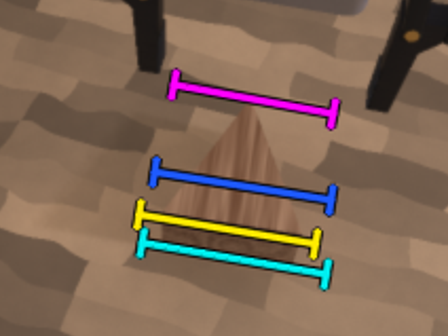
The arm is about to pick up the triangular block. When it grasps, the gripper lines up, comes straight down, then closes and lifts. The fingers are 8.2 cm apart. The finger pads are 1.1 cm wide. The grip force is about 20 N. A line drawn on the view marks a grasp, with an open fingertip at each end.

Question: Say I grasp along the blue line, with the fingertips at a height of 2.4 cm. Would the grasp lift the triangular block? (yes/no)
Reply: yes
